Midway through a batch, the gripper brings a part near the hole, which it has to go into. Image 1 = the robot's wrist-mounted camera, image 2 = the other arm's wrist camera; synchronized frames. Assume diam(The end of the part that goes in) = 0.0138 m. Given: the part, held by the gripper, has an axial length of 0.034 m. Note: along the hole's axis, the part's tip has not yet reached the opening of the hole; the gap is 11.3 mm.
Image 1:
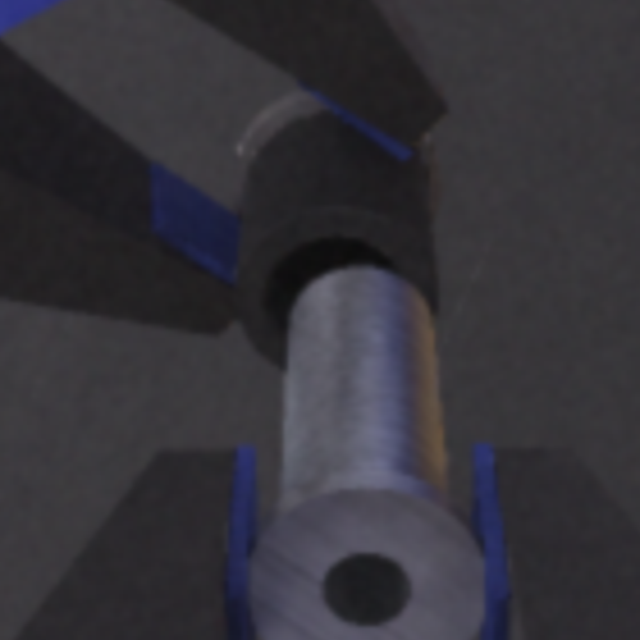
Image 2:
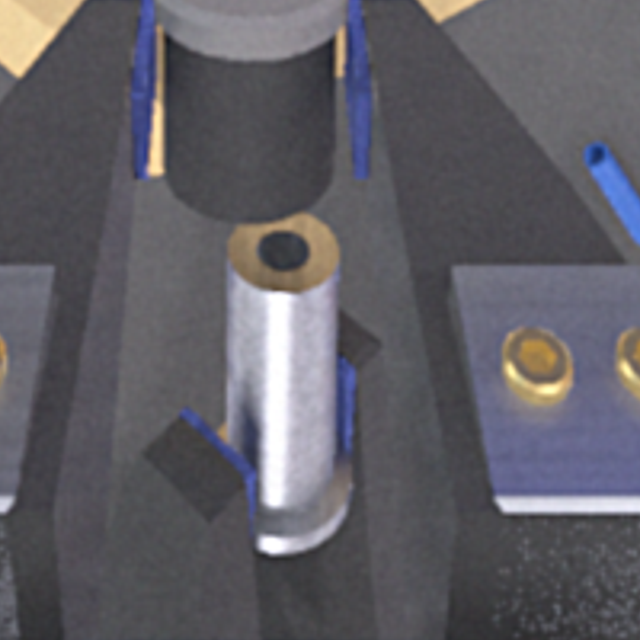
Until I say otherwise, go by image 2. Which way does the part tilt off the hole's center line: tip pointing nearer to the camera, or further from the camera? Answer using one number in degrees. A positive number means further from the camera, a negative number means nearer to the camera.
0
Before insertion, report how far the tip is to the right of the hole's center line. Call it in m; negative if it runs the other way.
0.0045
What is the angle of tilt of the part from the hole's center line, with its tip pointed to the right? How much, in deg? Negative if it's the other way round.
0
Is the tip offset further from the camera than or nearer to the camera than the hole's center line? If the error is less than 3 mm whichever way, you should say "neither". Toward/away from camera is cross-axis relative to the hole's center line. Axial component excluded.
neither
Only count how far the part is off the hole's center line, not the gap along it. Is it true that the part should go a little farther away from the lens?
Yes
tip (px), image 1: (360, 330)
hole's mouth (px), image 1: (336, 299)
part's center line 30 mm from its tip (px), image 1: (366, 555)
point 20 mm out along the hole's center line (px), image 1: (336, 423)
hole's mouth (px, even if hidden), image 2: (248, 163)
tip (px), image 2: (283, 250)
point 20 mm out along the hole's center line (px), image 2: (246, 304)
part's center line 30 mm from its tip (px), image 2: (279, 454)
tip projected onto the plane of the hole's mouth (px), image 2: (284, 169)
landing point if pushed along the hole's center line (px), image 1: (359, 265)
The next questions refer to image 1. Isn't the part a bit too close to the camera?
Yes
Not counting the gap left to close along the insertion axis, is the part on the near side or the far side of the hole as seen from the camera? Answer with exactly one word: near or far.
near
